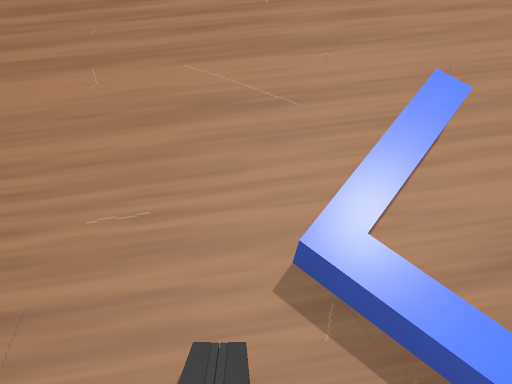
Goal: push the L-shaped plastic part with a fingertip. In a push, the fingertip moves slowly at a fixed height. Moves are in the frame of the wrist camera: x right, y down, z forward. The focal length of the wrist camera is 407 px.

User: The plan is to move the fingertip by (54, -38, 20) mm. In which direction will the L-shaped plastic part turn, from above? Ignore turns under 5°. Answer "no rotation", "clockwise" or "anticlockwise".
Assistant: no rotation

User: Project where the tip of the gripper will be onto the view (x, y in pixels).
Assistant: (368, 244)
